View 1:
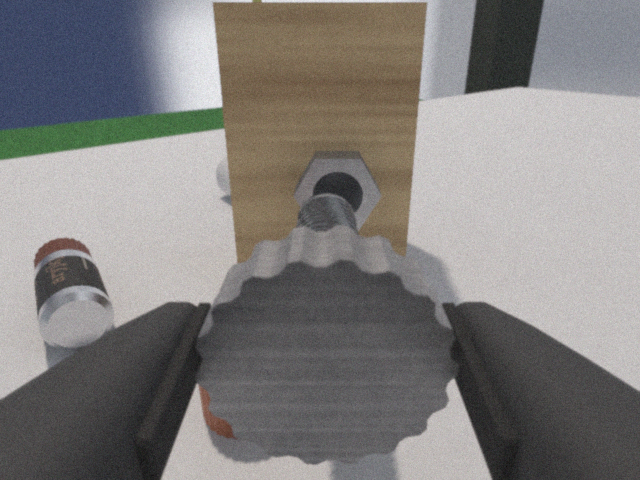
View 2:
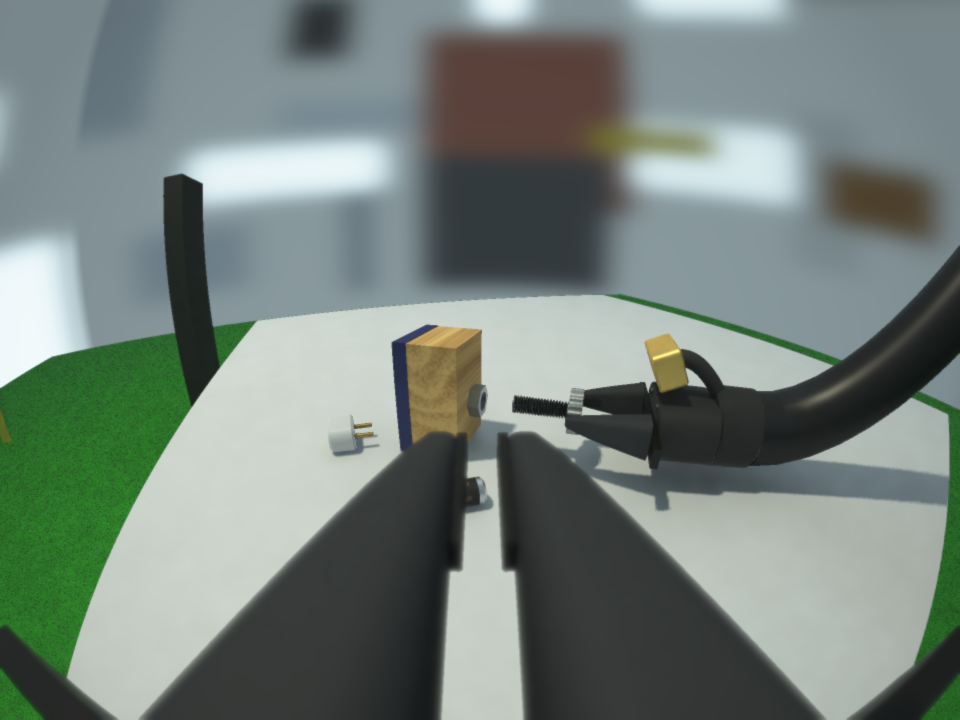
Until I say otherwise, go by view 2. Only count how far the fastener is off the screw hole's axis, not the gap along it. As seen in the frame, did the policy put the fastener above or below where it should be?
Above
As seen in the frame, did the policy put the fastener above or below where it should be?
Above
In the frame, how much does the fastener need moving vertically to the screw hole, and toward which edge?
1.6 mm, toward the bottom edge
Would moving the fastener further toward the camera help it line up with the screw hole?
No
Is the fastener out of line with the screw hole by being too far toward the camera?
Yes
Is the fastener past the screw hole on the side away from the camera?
No
